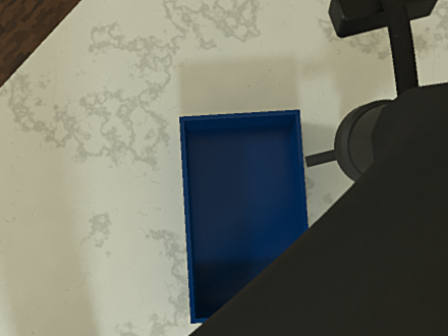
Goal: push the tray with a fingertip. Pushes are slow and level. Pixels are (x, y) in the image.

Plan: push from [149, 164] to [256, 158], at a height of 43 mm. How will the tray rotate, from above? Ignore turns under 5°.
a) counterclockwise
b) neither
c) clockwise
c
